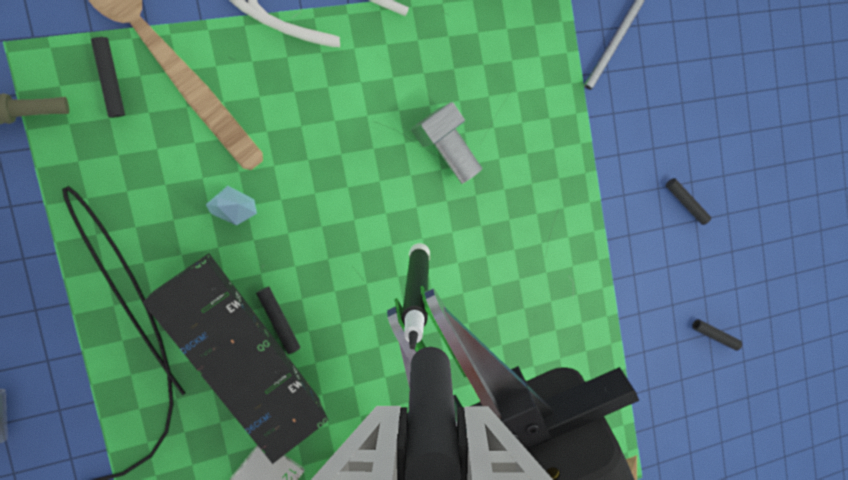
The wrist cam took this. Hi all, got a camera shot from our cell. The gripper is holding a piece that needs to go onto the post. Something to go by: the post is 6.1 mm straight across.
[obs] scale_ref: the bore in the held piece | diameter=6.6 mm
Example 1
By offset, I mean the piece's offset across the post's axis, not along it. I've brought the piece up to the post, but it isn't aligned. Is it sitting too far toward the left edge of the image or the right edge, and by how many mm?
The right edge, 4.9 mm

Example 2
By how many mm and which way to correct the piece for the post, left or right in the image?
4.9 mm left

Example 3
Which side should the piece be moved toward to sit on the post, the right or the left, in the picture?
left

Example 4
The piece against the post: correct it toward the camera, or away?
away
